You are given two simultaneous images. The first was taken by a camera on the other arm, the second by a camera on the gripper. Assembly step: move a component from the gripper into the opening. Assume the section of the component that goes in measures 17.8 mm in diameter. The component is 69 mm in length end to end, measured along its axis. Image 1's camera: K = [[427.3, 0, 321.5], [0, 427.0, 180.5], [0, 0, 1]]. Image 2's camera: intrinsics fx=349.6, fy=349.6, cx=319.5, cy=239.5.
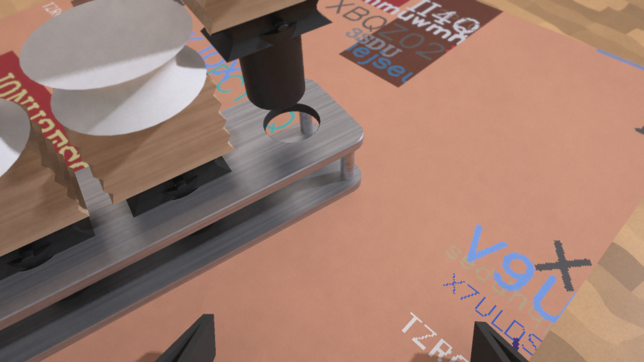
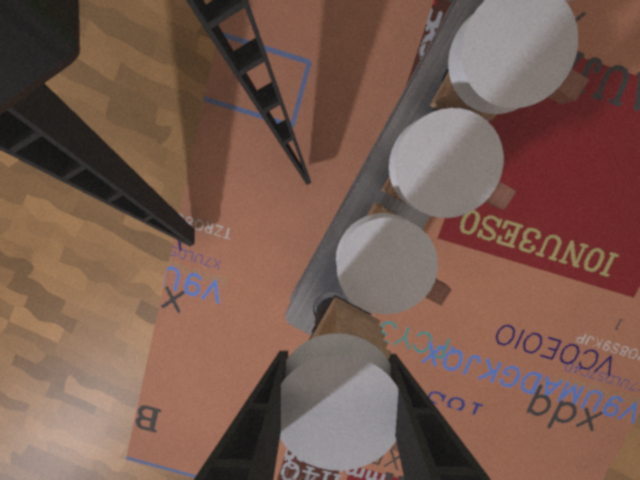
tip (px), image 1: (276, 91)
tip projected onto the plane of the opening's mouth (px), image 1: (281, 129)
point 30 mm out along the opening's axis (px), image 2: (332, 336)
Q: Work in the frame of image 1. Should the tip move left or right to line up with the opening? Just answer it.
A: right
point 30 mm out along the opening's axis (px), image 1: (282, 43)
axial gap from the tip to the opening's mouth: 15.6 mm
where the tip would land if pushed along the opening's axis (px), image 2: (333, 301)
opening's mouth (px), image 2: (331, 309)
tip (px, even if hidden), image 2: (334, 313)
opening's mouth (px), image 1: (291, 122)
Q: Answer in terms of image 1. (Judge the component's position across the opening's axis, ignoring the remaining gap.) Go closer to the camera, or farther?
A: Farther.
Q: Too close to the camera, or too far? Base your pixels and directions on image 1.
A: Too close.
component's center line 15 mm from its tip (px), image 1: (269, 48)
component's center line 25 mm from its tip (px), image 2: (335, 338)
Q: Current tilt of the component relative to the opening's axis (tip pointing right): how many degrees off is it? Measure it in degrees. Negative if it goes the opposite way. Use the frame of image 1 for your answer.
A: 0
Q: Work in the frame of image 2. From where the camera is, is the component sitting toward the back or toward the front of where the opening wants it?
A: front
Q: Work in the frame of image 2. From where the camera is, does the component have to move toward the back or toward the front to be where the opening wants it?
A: back
